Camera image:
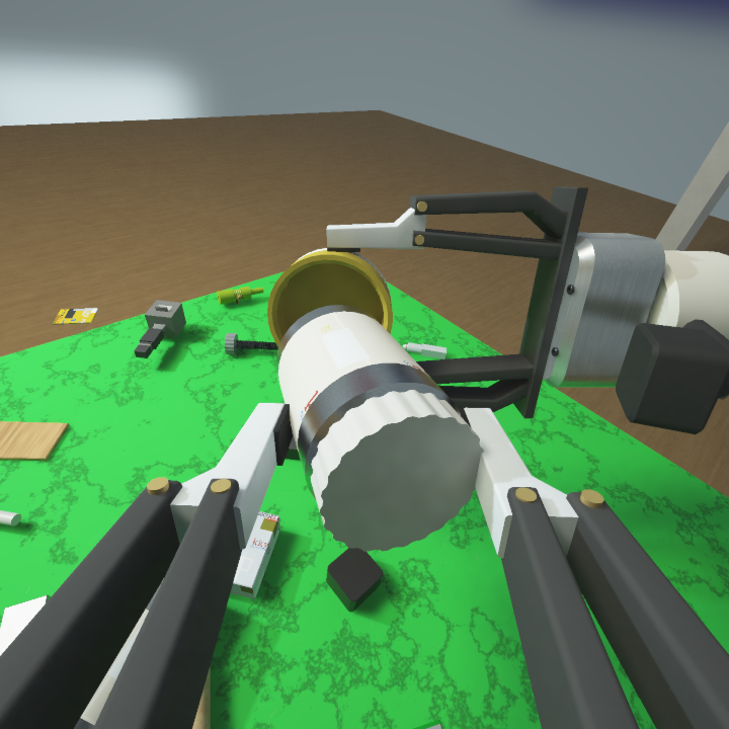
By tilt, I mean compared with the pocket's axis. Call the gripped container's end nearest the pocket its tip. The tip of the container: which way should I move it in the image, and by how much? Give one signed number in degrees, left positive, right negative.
-20°

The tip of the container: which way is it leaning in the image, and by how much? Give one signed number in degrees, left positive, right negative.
20°

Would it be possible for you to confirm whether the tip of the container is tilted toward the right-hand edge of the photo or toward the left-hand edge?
It is tilted toward the left-hand edge.

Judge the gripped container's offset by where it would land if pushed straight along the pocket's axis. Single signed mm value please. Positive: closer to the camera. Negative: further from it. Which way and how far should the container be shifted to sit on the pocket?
6.6

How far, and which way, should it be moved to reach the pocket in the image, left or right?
7.1 mm left
